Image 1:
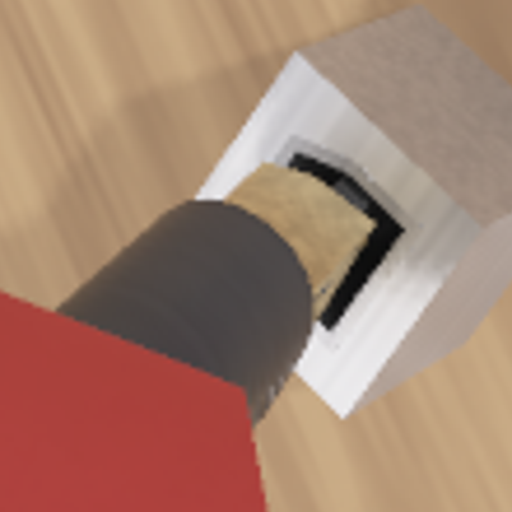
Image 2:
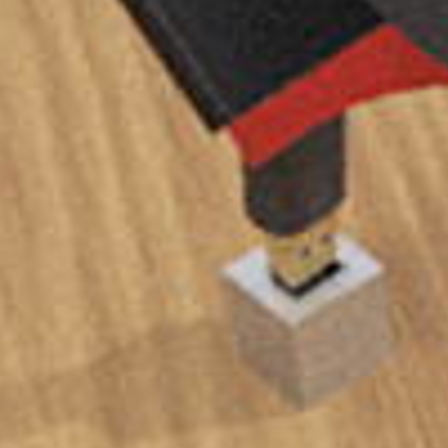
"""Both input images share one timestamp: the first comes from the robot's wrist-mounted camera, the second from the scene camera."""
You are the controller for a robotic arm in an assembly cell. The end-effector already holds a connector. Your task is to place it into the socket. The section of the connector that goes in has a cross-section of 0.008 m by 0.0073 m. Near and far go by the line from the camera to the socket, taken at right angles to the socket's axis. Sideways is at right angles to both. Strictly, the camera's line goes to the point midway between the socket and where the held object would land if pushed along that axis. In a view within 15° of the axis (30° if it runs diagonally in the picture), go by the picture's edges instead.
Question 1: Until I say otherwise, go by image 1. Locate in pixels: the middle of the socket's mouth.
[319, 234]

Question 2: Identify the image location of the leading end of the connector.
[294, 234]

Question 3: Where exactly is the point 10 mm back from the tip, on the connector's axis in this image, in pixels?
[226, 301]

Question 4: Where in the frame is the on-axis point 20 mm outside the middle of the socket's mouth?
[139, 324]

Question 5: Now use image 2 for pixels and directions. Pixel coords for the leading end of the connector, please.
[297, 257]

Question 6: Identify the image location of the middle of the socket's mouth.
[303, 269]

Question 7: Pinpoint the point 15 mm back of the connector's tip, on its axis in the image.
[295, 184]

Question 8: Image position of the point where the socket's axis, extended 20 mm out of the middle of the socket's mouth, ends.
[287, 156]

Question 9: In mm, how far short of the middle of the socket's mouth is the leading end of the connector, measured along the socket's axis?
1.8 mm

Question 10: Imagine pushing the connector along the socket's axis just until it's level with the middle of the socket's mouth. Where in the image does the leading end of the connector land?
[299, 267]

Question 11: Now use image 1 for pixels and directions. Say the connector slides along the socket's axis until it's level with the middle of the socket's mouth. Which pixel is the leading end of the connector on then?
[309, 227]

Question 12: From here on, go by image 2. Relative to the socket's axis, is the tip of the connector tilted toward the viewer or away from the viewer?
away

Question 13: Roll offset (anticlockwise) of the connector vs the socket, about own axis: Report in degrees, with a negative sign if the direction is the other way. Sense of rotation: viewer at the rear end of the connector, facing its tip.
3

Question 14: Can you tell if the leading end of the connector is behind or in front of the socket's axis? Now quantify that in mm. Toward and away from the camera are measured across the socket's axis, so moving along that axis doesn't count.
0.5 mm behind

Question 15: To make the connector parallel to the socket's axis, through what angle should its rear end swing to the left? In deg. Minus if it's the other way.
4

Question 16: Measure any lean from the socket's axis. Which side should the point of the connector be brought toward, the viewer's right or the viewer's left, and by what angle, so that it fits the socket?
The viewer's right, 4°
